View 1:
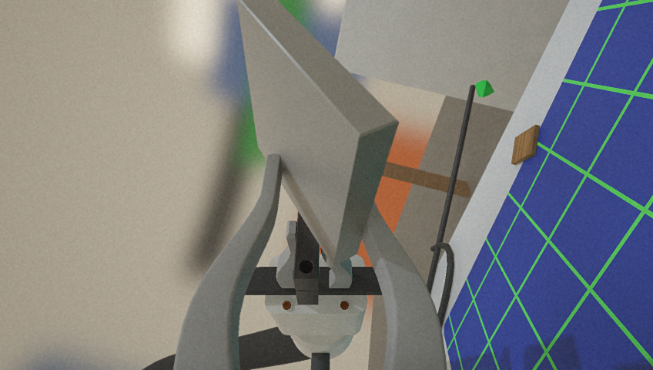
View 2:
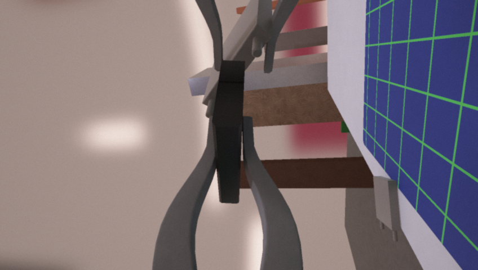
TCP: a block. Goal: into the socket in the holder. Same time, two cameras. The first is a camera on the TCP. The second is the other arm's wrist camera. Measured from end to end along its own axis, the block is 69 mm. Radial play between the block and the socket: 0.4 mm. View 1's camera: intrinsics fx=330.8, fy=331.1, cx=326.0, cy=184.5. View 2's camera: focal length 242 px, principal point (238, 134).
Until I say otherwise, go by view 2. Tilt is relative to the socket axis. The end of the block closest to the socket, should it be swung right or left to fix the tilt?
It should be swung right.

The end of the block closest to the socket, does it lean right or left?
It leans left.

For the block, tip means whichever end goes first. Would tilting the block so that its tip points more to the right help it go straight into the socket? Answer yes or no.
yes

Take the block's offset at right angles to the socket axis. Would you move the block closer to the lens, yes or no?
No

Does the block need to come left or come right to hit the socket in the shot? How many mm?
Right, 2.6 mm
